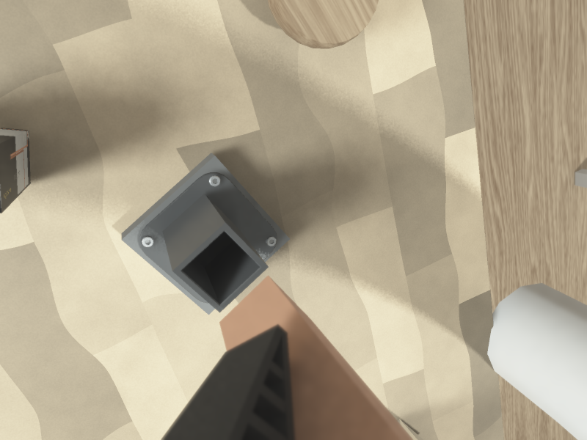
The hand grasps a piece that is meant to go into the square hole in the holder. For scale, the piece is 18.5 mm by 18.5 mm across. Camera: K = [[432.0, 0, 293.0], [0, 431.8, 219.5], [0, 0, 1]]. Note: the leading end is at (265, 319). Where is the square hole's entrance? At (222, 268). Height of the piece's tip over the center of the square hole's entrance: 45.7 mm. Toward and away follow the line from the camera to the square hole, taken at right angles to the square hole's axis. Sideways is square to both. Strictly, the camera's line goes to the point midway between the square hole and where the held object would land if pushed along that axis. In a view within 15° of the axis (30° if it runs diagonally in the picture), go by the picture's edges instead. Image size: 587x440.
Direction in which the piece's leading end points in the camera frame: [-0.26, -0.12, 0.96]
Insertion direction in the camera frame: [-0.35, -0.28, 0.90]
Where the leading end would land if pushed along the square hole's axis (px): (230, 261)
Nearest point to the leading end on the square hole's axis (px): (254, 330)
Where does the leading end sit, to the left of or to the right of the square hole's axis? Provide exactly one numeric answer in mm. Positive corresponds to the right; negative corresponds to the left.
4.2
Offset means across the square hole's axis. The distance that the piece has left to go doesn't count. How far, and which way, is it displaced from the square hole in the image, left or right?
4.2 mm right
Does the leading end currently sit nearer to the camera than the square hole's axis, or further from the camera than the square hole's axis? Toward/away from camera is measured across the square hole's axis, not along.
Nearer
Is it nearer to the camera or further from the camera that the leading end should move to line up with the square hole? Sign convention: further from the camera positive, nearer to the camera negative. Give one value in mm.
1.2
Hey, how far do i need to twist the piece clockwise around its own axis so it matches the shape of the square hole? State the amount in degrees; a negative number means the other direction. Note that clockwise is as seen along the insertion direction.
0.0
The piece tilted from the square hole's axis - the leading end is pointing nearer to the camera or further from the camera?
Further
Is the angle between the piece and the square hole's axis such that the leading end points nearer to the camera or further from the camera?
Further
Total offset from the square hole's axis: 4.3 mm
